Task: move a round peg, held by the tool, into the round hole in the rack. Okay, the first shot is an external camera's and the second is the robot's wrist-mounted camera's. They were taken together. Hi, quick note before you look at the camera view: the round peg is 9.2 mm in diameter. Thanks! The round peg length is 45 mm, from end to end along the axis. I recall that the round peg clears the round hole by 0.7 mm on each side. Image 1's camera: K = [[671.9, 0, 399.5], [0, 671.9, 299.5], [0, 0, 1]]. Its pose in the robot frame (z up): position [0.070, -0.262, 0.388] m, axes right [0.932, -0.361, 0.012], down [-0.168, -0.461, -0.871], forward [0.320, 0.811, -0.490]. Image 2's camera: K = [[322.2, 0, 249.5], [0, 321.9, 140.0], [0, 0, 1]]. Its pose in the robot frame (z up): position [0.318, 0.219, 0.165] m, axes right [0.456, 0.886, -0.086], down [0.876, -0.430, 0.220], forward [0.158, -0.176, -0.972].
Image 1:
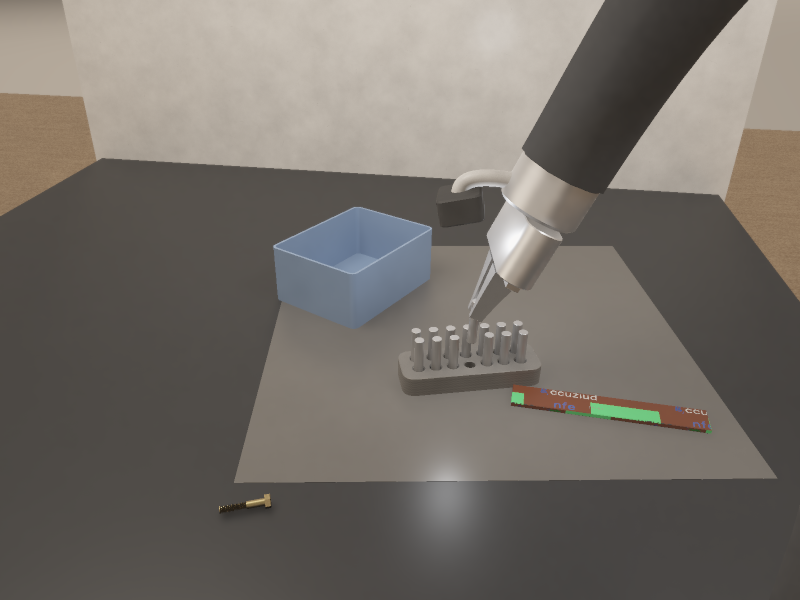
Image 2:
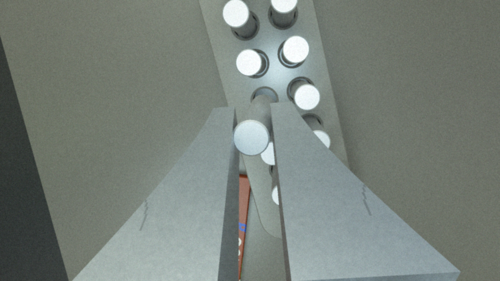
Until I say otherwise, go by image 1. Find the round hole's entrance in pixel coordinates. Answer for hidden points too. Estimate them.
(469, 364)

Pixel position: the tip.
(471, 341)

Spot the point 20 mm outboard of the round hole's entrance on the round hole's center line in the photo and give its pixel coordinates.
(471, 346)

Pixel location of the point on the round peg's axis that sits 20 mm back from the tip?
(473, 323)

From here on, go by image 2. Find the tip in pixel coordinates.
(263, 106)

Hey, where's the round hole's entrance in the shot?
(264, 100)

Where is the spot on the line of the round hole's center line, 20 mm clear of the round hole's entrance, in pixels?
(262, 105)

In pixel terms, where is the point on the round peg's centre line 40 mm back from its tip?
(252, 133)

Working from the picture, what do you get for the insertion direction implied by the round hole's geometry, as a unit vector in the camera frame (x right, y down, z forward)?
[0.09, -0.22, 0.97]

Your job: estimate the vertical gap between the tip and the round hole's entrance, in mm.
25 mm

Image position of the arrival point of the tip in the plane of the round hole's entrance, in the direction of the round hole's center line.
(265, 99)

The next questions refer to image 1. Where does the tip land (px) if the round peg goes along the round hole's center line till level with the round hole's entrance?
(469, 363)

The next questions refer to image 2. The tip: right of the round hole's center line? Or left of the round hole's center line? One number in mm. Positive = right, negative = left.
1

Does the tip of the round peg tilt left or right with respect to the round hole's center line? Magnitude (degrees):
right, 1°

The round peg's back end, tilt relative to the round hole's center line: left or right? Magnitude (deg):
left, 1°

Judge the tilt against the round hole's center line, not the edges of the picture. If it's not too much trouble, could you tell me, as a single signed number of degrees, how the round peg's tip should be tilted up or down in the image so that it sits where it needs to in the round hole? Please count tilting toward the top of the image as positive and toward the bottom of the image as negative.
-3°

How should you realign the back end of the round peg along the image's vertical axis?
Tilt it up

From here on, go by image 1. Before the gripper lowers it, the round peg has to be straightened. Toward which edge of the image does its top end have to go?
Left

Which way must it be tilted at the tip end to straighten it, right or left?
right
